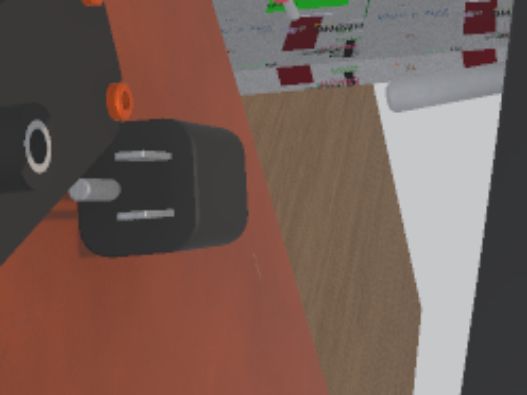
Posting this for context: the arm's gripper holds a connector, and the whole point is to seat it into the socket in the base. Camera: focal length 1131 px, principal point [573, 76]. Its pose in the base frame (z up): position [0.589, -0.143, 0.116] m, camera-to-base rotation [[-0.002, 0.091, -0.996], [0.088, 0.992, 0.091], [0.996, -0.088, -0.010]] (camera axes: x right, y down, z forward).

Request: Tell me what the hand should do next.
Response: Swing the connector's back end 5 deg toward the bottom of the picture, pivoting on its tip. Move the connector 2.2 mm toward the bottom of the picture and 3.8 mm to the near side. Then slide it straight in.
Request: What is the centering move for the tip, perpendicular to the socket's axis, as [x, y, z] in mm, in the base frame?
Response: [4.0, 1.8, 0.0]
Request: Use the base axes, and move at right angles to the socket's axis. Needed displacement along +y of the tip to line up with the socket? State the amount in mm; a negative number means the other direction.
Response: +1.8
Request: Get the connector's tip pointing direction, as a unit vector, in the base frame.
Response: [0.04, 0.09, -1.00]
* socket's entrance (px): [38, 146]
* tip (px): [387, 98]
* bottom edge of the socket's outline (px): [39, 164]
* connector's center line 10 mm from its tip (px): [465, 84]
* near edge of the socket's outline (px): [29, 147]
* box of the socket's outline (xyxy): [29, 128, 46, 164]
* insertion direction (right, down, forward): [-1.00, 0.09, 0.01]
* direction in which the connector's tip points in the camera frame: [-0.98, 0.18, -0.02]
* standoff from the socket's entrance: 43.2 mm
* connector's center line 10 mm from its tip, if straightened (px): [466, 91]
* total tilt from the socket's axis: 6 deg
